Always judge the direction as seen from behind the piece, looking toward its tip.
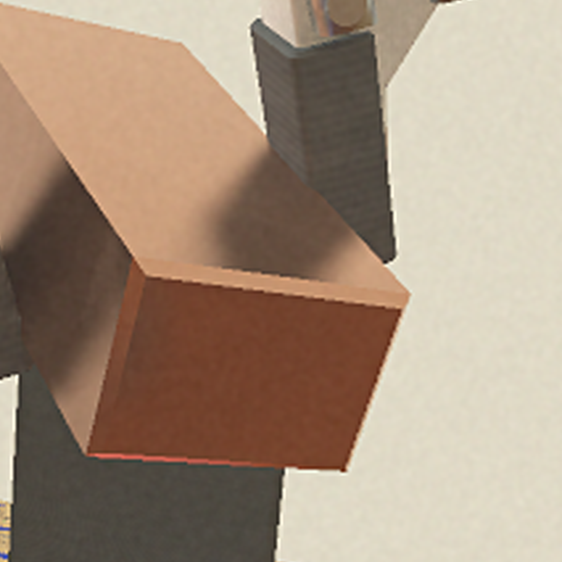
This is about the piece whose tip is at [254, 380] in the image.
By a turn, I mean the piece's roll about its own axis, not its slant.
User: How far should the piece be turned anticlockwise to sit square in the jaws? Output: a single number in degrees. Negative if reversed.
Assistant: -25
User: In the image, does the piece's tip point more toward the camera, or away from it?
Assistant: toward
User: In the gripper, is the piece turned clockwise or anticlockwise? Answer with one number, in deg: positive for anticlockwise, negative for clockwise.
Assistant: 25
